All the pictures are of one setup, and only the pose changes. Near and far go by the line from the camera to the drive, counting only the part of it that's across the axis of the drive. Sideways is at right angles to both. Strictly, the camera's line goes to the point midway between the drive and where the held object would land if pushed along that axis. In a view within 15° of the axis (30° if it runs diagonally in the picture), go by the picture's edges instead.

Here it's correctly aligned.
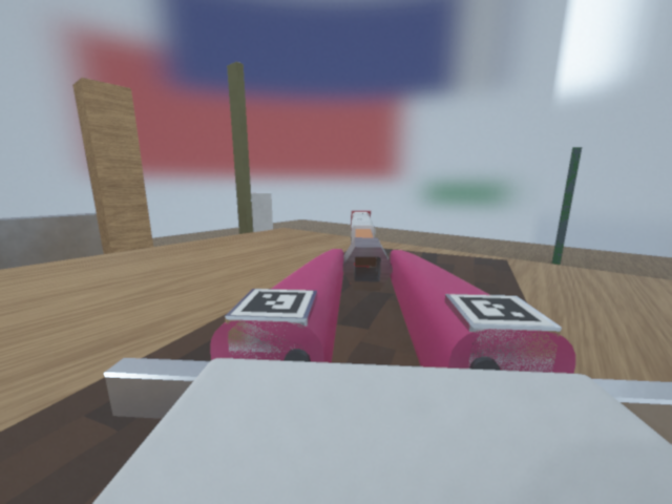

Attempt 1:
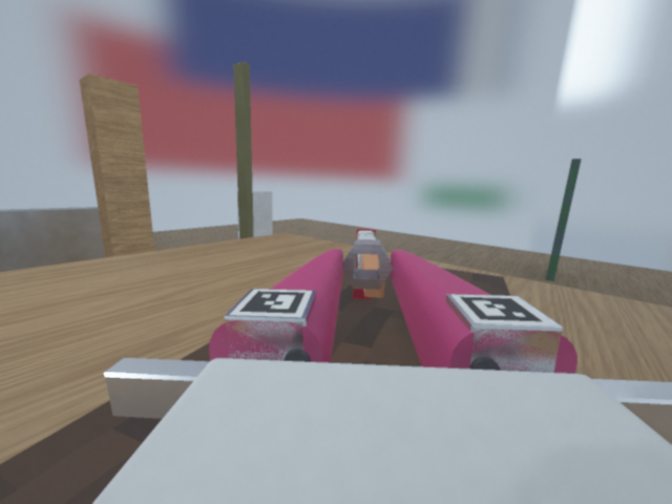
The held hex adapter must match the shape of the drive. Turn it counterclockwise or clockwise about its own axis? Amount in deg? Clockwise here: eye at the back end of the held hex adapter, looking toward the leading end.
2 deg clockwise
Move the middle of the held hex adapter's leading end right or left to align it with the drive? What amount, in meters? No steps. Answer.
0.0012 m right
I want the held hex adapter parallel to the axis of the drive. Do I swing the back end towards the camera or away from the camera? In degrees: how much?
6 deg away
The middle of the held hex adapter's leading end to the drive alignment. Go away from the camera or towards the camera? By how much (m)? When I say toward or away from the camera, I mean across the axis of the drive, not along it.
0.0233 m away
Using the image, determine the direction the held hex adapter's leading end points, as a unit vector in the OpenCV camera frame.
[0.12, -0.14, 0.98]

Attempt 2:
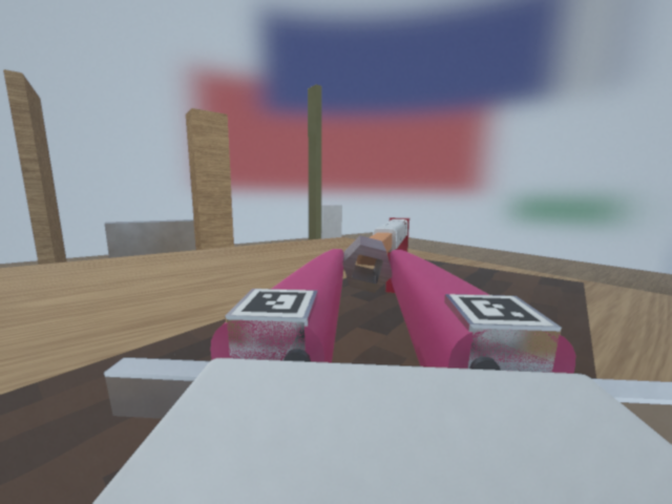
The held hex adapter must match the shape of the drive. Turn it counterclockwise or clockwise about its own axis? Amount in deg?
13 deg counterclockwise
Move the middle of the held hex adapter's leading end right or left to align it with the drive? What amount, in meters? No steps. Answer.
0.0001 m left
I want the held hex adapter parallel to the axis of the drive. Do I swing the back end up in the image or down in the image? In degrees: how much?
3 deg up
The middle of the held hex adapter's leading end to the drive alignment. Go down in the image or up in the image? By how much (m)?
0.0001 m up
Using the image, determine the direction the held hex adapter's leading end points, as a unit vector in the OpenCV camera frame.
[0.07, -0.23, 0.97]

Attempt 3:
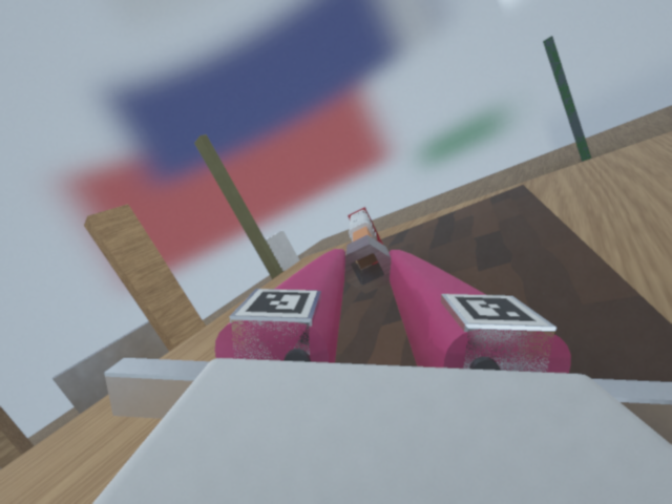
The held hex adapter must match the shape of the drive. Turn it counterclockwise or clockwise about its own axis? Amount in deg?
0 deg
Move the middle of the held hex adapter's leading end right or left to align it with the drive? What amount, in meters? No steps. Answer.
0.0001 m right
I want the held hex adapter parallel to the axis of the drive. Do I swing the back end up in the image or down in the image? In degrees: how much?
0 deg
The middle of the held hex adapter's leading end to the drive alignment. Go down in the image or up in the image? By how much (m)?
0.0001 m up
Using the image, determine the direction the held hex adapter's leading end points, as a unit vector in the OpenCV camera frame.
[0.07, -0.23, 0.97]

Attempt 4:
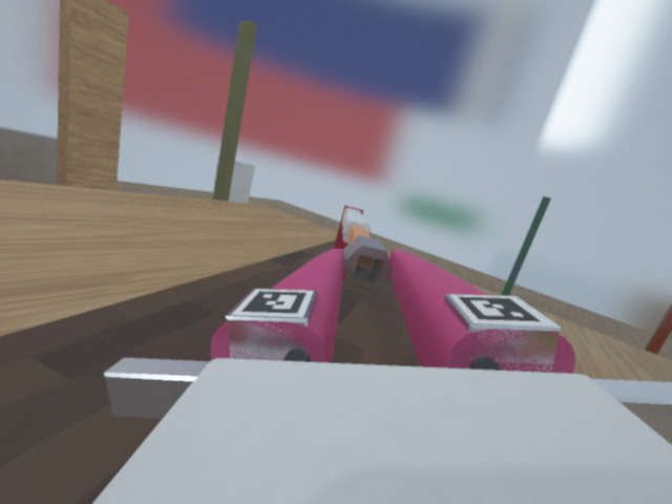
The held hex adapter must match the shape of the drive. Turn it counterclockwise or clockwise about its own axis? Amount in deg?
0 deg
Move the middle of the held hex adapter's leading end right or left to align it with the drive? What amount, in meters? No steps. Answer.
0.0000 m
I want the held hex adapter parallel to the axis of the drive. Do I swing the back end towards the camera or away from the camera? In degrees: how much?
0 deg
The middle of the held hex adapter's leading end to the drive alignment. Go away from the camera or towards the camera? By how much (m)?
0.0000 m
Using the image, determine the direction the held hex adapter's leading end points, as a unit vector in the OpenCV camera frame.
[0.01, -0.24, 0.97]

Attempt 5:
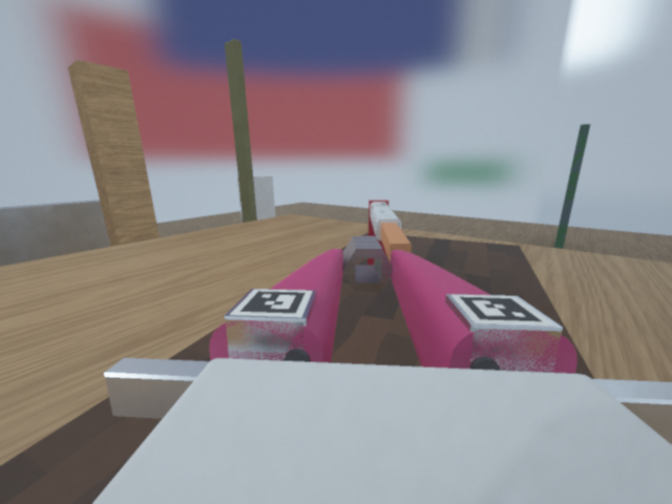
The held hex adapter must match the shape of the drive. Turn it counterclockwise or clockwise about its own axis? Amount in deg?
1 deg counterclockwise
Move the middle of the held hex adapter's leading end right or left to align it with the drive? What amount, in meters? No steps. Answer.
0.0214 m right
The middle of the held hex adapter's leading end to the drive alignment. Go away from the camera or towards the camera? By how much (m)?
0.0075 m away
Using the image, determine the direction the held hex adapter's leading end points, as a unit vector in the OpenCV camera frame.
[0.00, -0.28, 0.96]

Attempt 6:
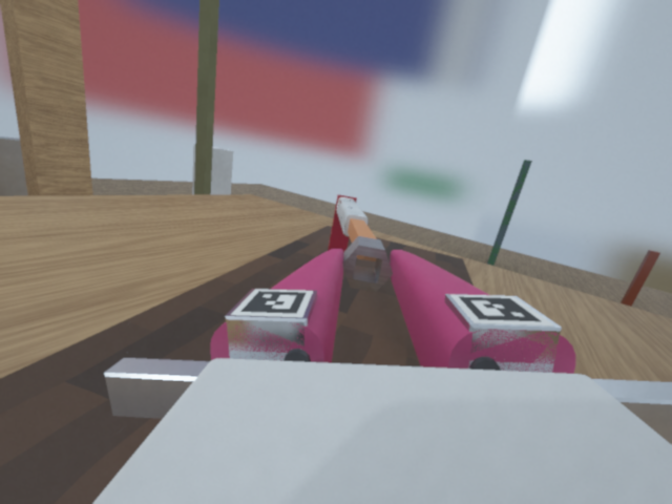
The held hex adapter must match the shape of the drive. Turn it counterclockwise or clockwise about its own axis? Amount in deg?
0 deg
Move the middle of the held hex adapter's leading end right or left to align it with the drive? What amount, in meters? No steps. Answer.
0.0030 m right
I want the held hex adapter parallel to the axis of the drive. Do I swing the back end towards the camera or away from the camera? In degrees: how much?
8 deg away
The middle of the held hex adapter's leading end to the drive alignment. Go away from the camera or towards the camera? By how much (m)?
0.0020 m away
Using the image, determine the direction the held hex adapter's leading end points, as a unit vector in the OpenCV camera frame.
[0.07, -0.23, 0.97]
